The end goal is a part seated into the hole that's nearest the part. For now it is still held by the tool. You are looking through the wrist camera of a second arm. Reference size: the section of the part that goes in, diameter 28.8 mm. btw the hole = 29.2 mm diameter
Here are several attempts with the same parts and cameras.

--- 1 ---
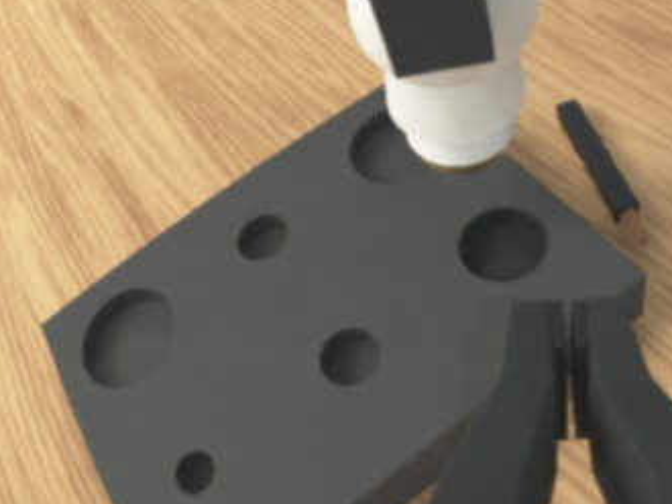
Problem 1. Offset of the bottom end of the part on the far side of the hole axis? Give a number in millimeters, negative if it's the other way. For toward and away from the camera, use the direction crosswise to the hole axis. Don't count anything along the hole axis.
20

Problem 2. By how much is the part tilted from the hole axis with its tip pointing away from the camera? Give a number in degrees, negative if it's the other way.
3

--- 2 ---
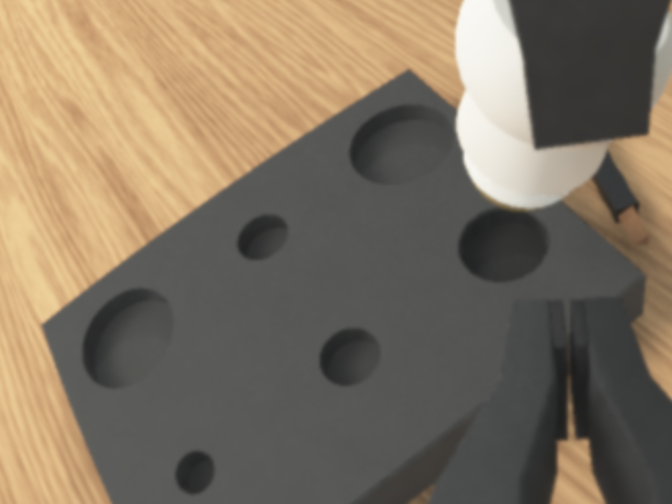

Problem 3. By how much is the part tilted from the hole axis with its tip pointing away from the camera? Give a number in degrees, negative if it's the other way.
13

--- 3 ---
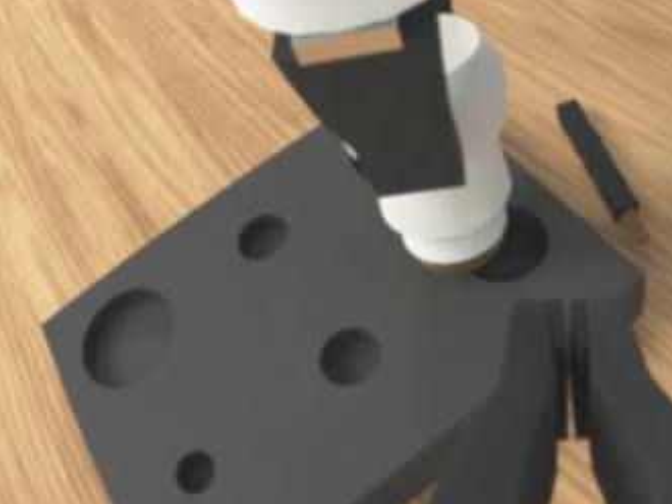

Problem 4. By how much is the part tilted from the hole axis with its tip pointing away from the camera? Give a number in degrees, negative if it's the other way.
-10

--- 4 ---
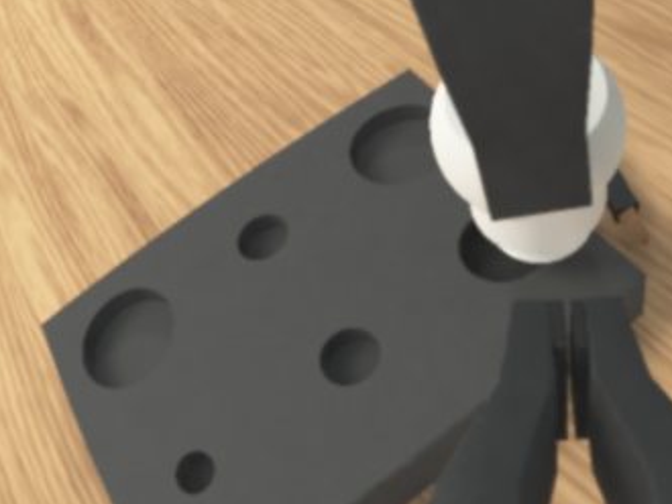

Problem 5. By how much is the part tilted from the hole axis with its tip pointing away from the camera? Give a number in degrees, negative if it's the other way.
10

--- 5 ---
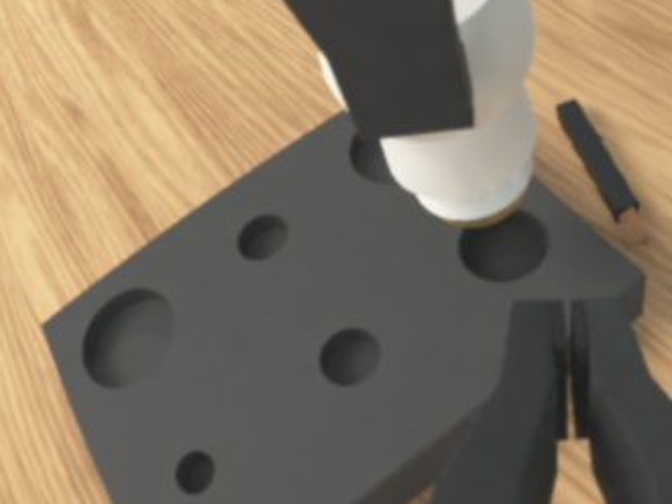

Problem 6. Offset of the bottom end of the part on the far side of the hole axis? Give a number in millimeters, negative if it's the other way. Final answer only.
-5

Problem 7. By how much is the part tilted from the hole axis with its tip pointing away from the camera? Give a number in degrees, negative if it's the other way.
1

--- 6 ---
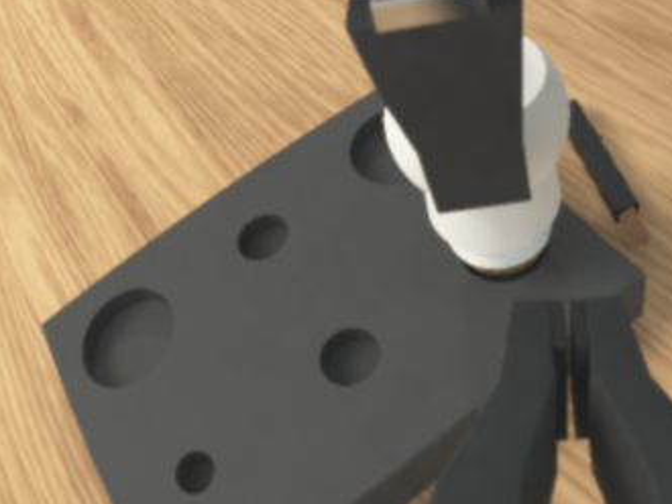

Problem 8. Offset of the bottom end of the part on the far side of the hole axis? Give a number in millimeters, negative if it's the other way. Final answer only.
0

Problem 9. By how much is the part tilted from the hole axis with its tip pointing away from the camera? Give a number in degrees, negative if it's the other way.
0
